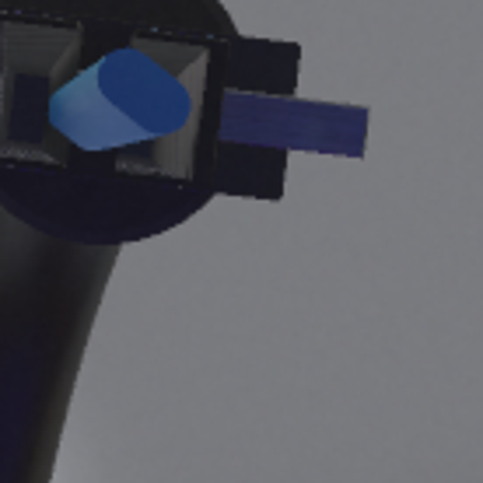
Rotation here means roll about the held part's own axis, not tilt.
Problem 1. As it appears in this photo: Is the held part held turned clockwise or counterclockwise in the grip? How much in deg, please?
clockwise, 31.0 degrees

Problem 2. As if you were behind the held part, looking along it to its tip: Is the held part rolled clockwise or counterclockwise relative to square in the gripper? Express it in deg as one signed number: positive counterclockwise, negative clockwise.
31.0

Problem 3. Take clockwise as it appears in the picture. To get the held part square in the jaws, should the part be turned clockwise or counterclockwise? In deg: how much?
counterclockwise, 31.0 degrees
